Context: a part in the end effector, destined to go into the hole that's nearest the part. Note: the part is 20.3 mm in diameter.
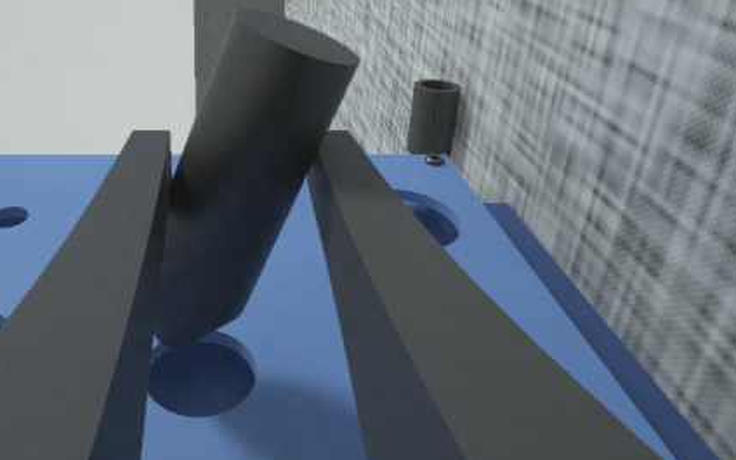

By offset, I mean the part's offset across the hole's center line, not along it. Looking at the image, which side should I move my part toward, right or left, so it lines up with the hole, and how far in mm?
Right, 5.0 mm
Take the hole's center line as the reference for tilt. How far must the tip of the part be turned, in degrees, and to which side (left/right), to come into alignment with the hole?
20 degrees, right
